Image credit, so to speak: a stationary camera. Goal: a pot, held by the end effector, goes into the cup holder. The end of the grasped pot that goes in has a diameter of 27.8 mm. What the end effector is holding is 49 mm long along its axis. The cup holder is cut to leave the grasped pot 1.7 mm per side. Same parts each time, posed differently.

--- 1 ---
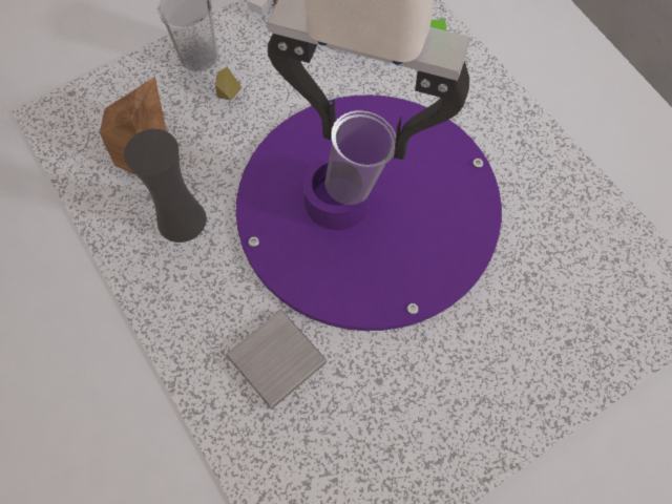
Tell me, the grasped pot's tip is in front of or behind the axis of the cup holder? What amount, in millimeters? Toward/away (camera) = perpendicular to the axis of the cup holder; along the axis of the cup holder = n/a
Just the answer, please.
in front, 5.0 mm
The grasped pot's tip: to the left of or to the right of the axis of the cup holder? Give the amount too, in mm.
right, 6.5 mm
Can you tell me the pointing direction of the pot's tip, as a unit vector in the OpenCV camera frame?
[-0.17, 0.43, 0.88]

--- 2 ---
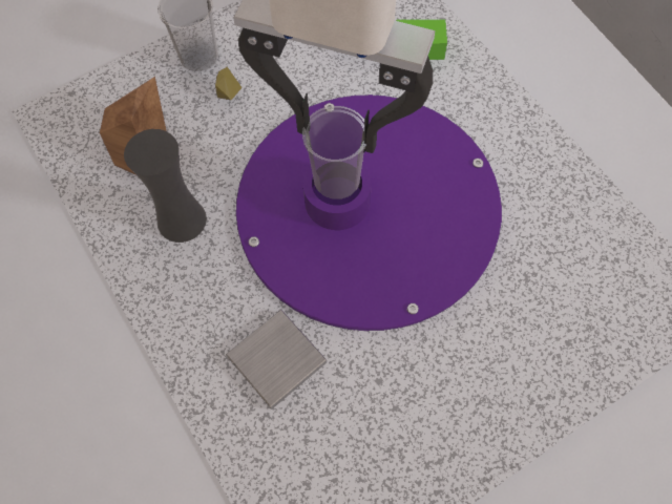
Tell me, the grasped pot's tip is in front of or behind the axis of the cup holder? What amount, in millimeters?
0.0 mm
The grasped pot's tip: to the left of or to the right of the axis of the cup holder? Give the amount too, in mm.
0.0 mm
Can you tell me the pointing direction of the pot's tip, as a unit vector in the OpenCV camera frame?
[0.02, 0.42, 0.91]
